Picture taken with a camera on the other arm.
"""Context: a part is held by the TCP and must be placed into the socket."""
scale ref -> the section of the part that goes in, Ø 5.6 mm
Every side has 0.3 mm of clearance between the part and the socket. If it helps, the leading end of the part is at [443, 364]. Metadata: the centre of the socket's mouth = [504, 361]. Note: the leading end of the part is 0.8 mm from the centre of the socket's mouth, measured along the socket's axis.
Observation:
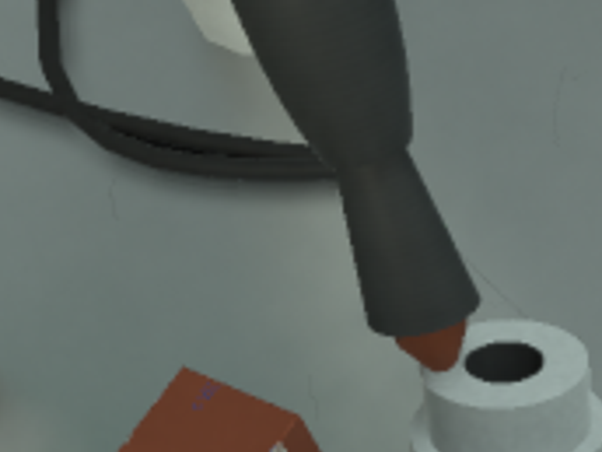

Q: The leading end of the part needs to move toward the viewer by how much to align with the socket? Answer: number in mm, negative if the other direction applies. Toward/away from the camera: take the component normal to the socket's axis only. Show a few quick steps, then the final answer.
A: Tip at [443, 364], socket at [504, 361]
Gap along the axis ≈ 0.8 mm
Pushed straight in, it lands at [444, 372]
Its miss has a component of 5.9 px toward the viewer
Scale that way ≈ 6.71 px/mm
Offset = 5.9 / 6.71 = 0.9 mm
=> -0.9
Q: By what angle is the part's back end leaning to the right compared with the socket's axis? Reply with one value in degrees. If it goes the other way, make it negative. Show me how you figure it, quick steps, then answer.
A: Tip at [443, 364]
20 mm back along its center line: [356, 117]
If it were straight, that would be at [411, 110]
The difference has a component of 55.7 px to the left
At about 15.05 px/mm, that's 55.7 / 15.05 = 3.7 mm
Its back end leans asin(3.7 / 20) = 11° that way, so its tip points to the right
=> -11
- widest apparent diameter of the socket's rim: 78 px
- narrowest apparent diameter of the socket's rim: 41 px
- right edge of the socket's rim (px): [543, 358]
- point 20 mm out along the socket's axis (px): [481, 113]
